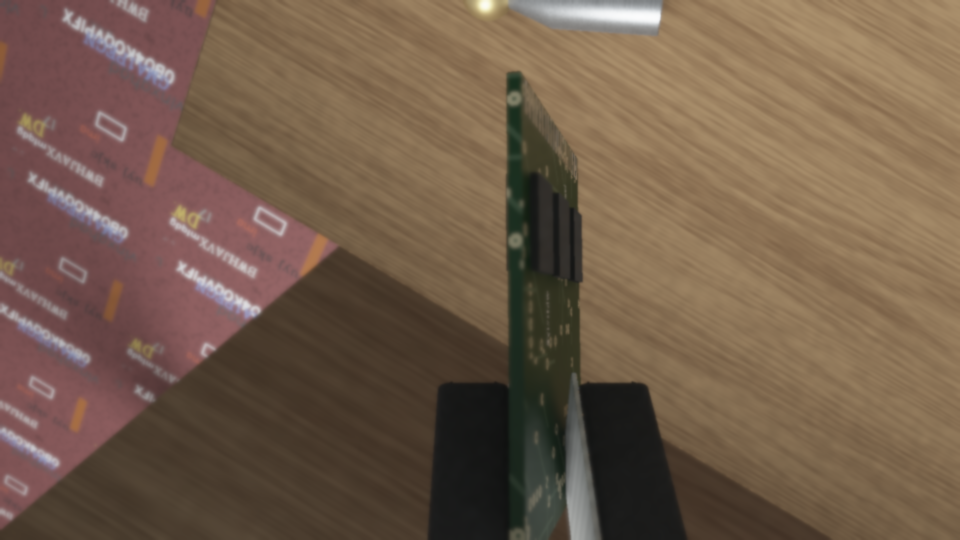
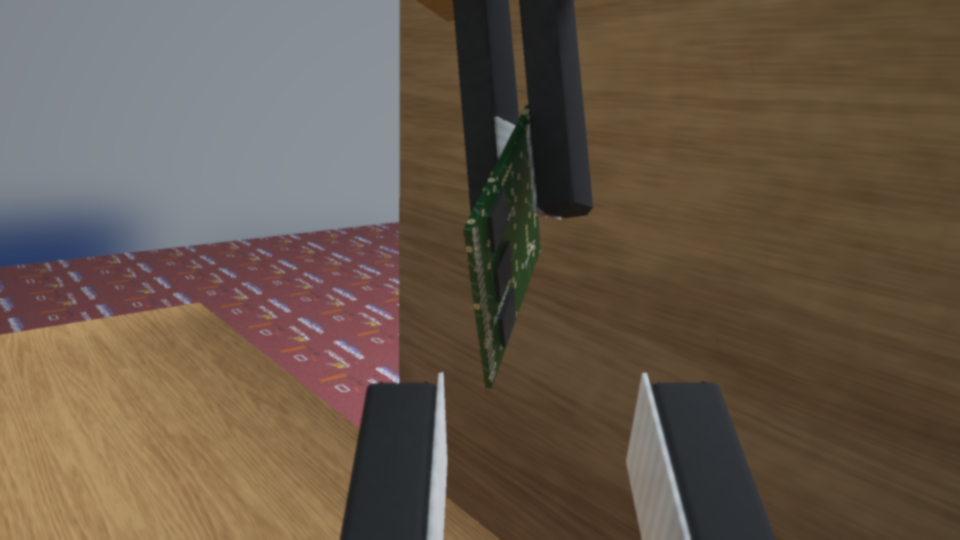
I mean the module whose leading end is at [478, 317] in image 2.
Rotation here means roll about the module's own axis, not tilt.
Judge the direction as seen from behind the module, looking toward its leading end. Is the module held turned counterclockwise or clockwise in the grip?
Counterclockwise
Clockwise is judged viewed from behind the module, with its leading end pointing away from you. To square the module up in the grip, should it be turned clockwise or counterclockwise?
Clockwise
